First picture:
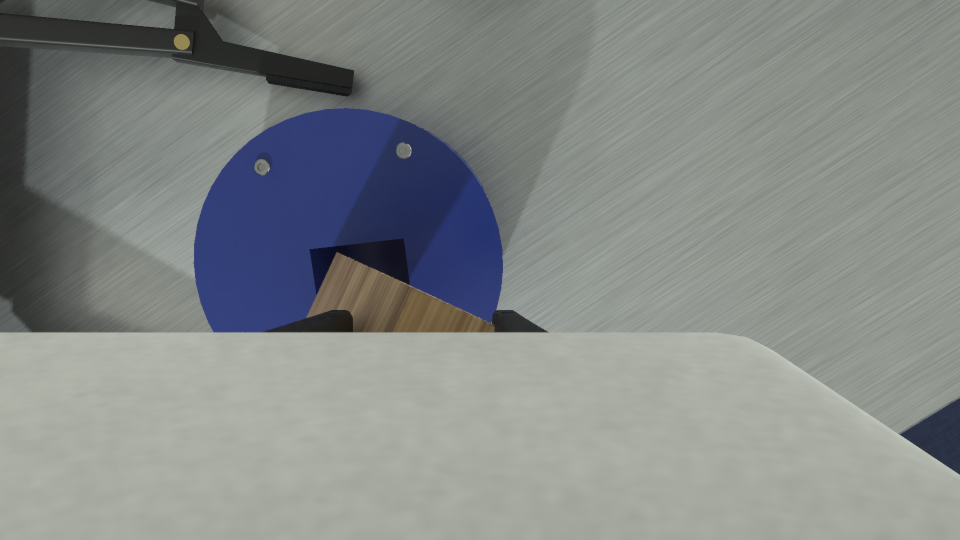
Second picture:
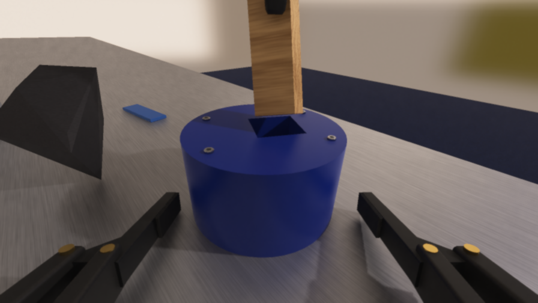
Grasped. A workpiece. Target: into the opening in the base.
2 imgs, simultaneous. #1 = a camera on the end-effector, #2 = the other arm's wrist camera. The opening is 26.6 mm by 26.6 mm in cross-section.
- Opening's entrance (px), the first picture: (363, 290)
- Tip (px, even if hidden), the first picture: (354, 302)
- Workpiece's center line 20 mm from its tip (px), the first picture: (372, 314)
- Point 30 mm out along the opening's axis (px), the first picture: (346, 313)
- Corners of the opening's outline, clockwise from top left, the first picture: (309, 249), (403, 238), (415, 330), (323, 341)
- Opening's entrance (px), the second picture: (275, 125)
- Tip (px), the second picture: (280, 115)
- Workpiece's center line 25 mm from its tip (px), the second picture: (277, 67)
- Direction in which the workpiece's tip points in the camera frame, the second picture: [0.06, 0.99, 0.15]
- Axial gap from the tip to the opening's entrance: 7 mm
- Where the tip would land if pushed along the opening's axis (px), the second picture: (279, 126)
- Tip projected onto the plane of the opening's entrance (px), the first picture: (358, 297)
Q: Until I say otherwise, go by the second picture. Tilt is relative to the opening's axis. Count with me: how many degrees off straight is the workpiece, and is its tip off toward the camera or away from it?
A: 20 degrees, toward the camera.
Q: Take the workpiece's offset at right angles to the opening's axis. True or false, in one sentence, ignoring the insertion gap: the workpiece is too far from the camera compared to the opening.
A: False, it is not too far from the camera.
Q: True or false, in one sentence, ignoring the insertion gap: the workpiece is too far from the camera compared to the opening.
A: False, it is not too far from the camera.
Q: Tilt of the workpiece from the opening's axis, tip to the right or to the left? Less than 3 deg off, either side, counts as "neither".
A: Right
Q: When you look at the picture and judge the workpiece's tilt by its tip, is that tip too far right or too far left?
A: The tip is too far right.
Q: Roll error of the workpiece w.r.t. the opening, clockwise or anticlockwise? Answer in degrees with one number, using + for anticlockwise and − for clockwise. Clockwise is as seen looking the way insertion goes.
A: -33
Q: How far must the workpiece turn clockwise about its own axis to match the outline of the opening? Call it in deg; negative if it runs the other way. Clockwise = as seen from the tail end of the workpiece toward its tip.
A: -33
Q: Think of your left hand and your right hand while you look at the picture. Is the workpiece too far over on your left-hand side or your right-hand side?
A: It's too far over on the right-hand side.
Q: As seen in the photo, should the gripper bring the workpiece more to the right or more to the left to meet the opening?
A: It should bring it more to the left.
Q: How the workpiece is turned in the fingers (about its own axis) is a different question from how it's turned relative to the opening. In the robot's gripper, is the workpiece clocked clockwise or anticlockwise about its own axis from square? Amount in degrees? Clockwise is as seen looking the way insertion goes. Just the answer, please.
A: 26 deg clockwise
